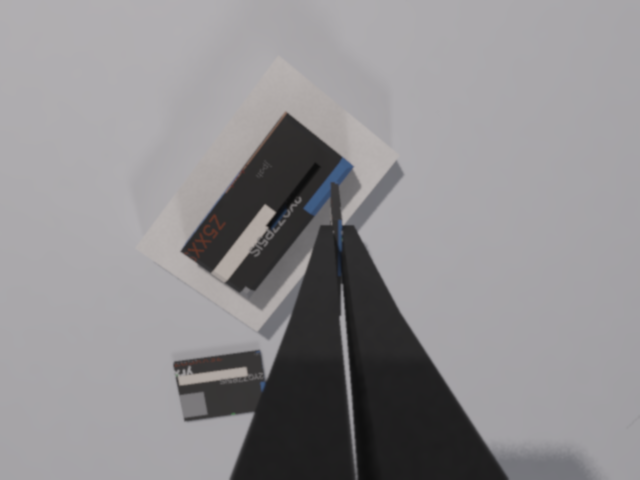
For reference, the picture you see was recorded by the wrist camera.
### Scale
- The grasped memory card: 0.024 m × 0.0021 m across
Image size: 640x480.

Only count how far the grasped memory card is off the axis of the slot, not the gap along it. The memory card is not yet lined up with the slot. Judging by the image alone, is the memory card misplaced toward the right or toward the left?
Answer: Toward the right
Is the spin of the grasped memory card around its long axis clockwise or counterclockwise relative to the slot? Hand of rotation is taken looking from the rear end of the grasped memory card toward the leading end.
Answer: Counterclockwise
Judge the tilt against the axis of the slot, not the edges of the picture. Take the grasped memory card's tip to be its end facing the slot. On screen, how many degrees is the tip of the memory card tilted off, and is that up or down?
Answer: 6°, up
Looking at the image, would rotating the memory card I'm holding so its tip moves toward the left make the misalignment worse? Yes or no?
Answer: No
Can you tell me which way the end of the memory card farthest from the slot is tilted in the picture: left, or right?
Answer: Left
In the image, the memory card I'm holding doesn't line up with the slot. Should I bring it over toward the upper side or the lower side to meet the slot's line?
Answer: upper
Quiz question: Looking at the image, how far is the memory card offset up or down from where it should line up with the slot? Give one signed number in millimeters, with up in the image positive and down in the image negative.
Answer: -5.4 mm
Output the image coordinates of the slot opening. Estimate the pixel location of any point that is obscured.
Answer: [293, 196]
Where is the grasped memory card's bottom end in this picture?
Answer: [333, 223]
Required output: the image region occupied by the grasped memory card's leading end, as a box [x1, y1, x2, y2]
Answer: [329, 181, 338, 262]
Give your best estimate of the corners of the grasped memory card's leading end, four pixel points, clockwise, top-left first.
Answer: [330, 181], [338, 181], [337, 262], [329, 262]
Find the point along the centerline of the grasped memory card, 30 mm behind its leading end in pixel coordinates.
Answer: [337, 265]
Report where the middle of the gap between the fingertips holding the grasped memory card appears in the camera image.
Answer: [336, 245]
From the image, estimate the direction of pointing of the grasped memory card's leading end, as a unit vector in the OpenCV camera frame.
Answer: [0.00, -0.35, 0.94]
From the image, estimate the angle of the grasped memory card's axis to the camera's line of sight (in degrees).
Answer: 19°
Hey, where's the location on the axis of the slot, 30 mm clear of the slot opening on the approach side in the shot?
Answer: [296, 218]
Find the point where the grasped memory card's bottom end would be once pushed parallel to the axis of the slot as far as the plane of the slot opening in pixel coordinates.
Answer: [329, 213]
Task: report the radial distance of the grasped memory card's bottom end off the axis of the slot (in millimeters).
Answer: 12.2 mm
